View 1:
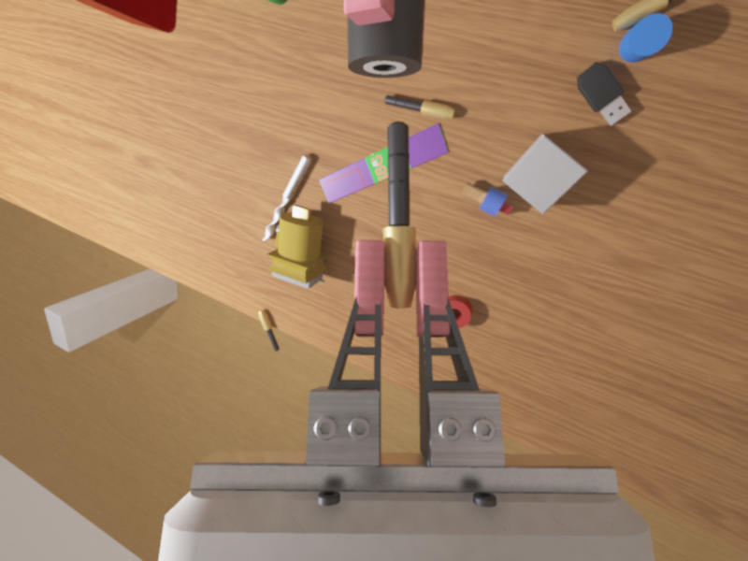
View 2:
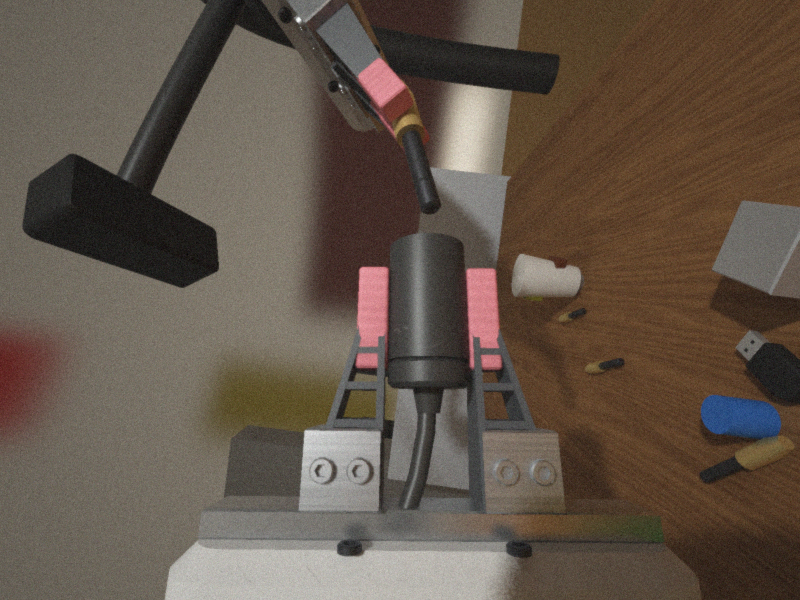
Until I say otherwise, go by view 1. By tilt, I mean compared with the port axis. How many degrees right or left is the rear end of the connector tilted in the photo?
2° right.
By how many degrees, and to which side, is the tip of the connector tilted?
2° to the left
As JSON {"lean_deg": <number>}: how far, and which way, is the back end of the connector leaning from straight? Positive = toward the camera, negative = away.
{"lean_deg": 14}
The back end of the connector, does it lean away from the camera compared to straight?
No
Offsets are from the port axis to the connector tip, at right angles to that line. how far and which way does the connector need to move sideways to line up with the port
4.1 mm left
